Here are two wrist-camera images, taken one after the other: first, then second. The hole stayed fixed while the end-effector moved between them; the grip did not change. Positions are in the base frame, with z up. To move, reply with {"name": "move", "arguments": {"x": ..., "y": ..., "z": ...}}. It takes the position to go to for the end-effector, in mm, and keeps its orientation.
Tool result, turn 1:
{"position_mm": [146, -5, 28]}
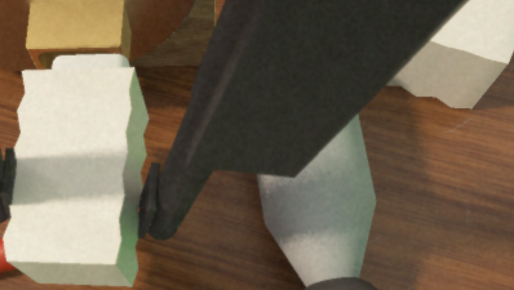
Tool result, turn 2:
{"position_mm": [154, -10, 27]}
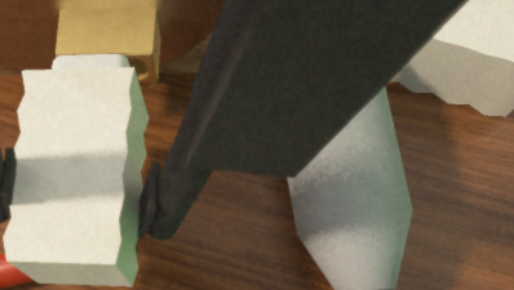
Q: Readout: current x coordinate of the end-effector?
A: 154
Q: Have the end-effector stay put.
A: {"name": "move", "arguments": {"x": 154, "y": -10, "z": 27}}
